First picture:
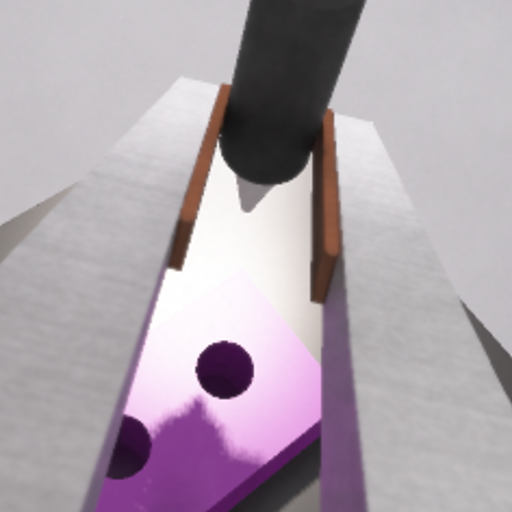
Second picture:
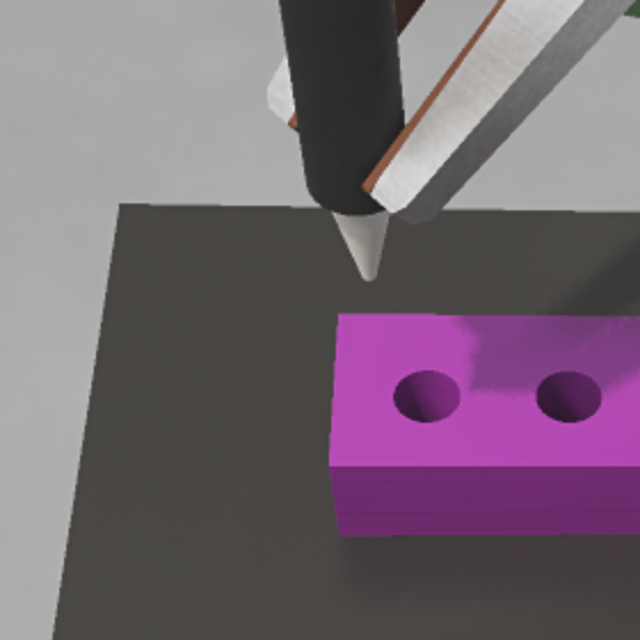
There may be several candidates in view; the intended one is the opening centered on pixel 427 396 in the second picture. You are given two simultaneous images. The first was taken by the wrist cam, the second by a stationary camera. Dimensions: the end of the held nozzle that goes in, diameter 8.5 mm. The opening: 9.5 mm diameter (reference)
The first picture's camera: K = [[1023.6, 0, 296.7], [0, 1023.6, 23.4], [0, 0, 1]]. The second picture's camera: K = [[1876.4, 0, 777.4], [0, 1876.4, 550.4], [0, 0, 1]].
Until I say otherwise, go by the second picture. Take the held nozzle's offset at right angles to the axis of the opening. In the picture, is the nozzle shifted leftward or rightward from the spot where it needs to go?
It's shifted leftward.
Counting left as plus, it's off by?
6 mm
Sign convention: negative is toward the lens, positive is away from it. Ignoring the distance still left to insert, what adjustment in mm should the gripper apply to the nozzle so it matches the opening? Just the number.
8
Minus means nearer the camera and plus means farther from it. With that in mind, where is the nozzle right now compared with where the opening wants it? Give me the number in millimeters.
-8 mm
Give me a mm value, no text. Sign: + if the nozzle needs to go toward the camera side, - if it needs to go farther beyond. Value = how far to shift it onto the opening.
-8
